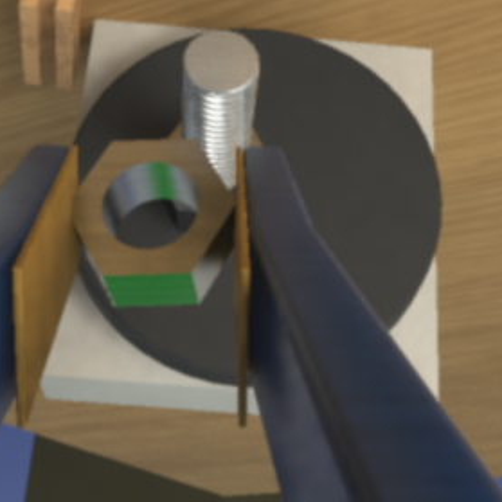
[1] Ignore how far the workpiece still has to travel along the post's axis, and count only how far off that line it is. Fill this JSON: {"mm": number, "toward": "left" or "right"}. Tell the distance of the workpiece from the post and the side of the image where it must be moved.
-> {"mm": 8, "toward": "right"}
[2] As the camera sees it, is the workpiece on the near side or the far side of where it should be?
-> the near side
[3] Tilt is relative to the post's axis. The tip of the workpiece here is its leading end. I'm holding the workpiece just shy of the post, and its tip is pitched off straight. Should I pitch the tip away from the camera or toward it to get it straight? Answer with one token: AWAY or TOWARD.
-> AWAY
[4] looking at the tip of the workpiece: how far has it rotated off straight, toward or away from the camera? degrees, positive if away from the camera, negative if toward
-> -3.6°
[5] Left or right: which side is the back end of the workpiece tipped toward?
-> Left
